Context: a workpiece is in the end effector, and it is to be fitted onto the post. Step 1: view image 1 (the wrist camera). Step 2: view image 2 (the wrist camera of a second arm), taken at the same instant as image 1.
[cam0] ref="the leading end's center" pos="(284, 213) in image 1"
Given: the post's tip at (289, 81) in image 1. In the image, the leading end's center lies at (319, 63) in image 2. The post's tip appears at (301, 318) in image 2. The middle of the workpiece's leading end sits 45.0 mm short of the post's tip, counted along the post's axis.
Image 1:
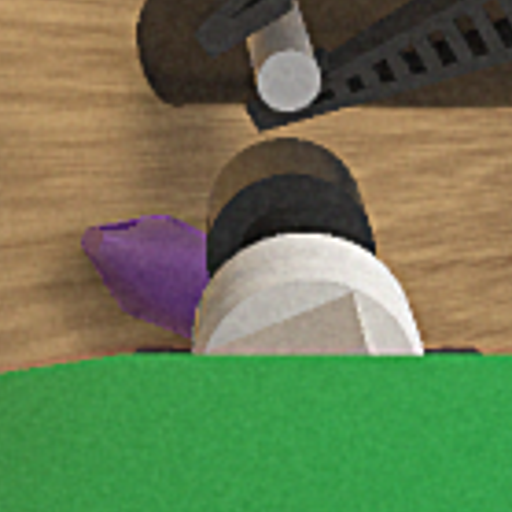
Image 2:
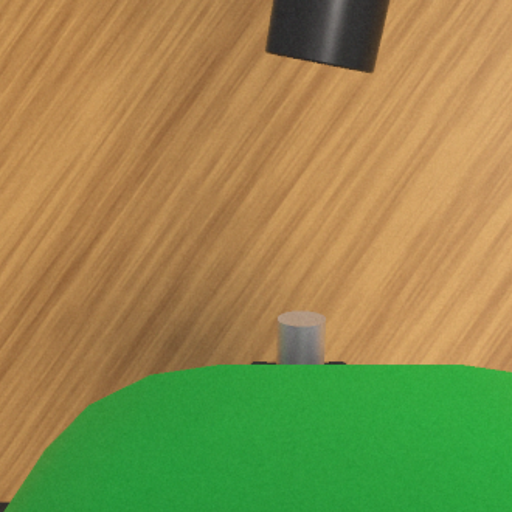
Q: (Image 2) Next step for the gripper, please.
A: Swing the workpiece's tail end 10.4 degrees to the left, pivoting on its leading end. Shift the workpiece 2.2 mm to the left and 4.5 mm toward the viewer. Then guide it straight on.
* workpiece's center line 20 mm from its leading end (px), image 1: (291, 261)
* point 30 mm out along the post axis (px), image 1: (311, 161)
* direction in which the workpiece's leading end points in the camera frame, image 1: [0.01, -0.33, 0.94]
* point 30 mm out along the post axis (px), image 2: (304, 157)
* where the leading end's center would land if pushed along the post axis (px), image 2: (312, 311)
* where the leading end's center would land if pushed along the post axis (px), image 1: (255, 83)
